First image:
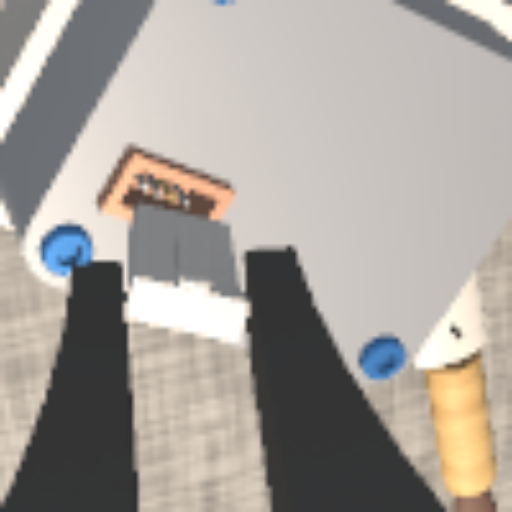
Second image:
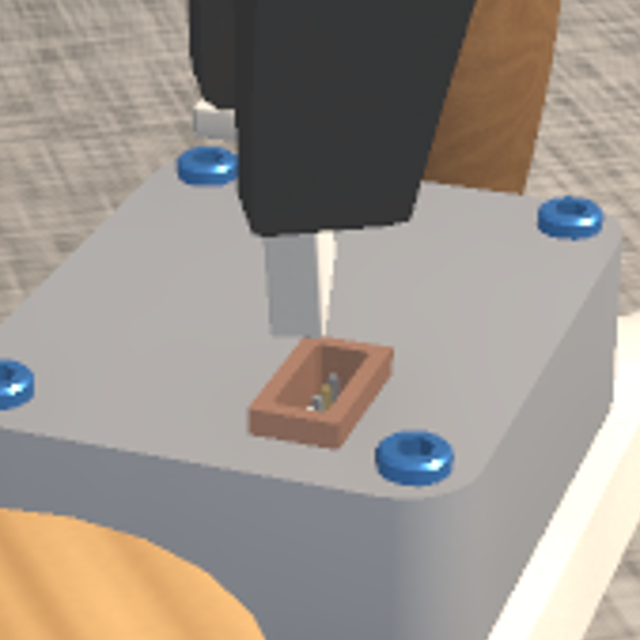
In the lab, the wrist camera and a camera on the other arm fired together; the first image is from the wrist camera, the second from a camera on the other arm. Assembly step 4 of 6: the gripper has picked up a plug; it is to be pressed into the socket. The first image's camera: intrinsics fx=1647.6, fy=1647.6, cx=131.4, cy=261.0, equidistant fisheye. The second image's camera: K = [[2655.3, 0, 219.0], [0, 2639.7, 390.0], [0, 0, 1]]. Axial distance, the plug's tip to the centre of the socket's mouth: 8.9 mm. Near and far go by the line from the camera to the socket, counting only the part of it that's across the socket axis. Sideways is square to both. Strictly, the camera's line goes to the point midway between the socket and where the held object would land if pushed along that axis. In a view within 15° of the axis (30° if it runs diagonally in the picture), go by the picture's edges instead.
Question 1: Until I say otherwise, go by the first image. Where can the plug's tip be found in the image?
(178, 229)
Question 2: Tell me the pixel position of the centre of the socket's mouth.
(169, 202)
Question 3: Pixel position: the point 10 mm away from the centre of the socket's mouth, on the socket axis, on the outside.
(194, 245)
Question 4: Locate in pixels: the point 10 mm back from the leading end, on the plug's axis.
(182, 271)
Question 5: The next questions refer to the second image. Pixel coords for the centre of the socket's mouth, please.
(321, 377)
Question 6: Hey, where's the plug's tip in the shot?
(303, 295)
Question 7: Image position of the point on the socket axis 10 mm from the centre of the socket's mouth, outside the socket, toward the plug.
(321, 274)
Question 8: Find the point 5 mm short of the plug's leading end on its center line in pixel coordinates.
(300, 251)
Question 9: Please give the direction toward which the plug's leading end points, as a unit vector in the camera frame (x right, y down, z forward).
[0.07, 0.72, 0.69]
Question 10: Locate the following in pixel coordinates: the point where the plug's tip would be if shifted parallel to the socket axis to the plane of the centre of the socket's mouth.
(303, 388)
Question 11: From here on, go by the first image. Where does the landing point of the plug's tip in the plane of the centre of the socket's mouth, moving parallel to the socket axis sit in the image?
(156, 190)
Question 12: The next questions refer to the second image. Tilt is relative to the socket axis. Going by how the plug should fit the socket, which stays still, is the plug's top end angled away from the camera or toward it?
The top end is angled 15 degrees toward the camera.
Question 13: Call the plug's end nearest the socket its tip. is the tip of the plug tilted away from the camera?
yes
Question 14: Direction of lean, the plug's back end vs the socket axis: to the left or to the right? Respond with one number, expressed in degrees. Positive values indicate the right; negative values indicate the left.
-2
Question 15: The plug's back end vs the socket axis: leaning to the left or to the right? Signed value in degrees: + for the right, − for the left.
-2
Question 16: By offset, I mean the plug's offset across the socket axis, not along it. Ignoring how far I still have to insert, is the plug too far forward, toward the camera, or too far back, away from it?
It's too far forward.
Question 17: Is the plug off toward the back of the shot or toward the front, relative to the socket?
Toward the front
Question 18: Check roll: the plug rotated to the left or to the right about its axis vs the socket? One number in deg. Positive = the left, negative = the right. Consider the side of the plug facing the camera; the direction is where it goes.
-14
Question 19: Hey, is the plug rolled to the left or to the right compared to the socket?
right
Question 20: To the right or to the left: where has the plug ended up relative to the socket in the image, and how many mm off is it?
To the left, 2 mm
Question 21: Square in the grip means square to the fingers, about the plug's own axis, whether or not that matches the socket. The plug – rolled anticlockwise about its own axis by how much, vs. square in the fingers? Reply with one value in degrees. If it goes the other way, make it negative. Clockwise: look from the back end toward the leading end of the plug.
-19
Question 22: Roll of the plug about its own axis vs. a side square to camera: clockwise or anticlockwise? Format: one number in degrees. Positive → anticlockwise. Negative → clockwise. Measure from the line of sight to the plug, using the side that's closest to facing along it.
-8
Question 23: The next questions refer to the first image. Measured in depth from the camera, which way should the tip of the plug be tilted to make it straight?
Toward the camera
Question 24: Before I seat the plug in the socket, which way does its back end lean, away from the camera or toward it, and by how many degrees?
Toward the camera, by 11 degrees.
